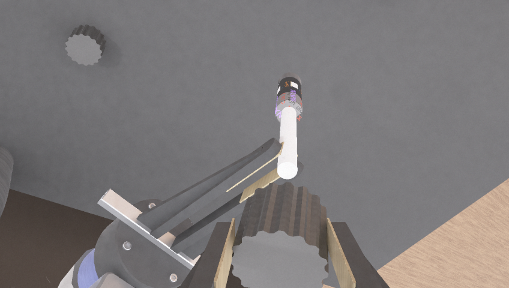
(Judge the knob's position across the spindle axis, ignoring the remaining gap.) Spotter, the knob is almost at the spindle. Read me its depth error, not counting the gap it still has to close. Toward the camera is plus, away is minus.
-3.5 mm

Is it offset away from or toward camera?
Away

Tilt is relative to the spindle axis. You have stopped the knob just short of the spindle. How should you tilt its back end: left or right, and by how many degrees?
Right, 4.2°

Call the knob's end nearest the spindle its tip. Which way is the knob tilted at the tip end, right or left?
Right

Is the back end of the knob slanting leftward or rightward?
It slants leftward.
